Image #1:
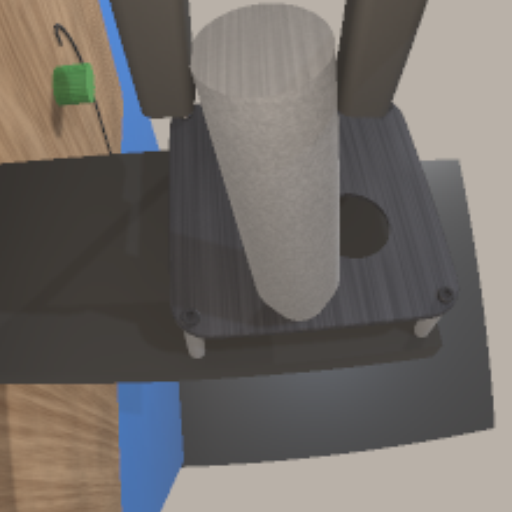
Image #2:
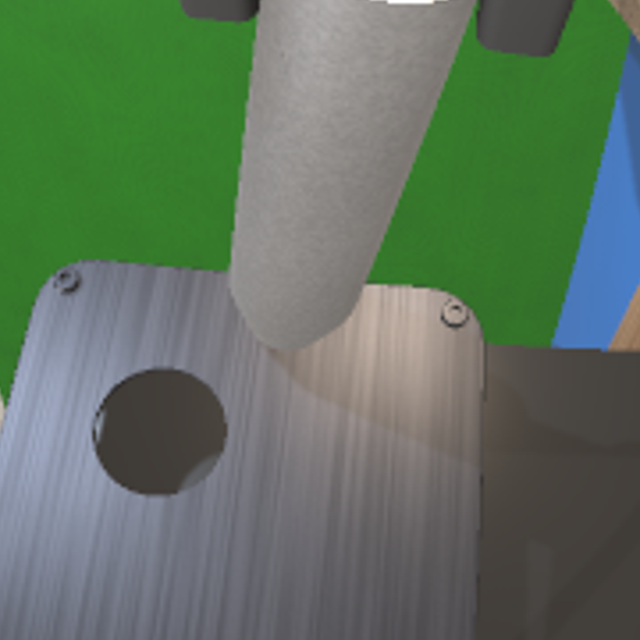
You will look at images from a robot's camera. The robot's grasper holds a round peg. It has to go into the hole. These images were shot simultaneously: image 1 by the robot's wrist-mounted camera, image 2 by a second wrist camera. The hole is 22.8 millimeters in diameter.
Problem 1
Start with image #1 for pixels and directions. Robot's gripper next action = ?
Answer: Swing the round peg's rear end 8.1 deg right and 3.7 deg to the far side, pivoting on its tip. Move the round peg 9.0 mm right and 28.1 mm to the far side. Then push it straight in.
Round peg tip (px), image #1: [300, 296]
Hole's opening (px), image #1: [352, 224]
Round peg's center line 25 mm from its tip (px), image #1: [293, 249]
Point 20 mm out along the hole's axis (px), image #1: [364, 182]
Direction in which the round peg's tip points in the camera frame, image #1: [0.17, 0.56, 0.81]
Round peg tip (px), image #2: [286, 313]
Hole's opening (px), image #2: [159, 430]
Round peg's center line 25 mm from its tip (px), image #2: [305, 240]
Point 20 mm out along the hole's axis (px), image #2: [133, 387]
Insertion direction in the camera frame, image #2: [0.01, 0.58, 0.82]
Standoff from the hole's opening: 2.3 mm
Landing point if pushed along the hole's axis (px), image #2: [287, 319]
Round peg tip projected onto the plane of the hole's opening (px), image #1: [299, 300]

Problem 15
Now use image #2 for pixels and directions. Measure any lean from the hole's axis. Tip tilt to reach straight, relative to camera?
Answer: 3.3° toward the camera.

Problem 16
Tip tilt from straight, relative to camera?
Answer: 3.3° away from the camera.
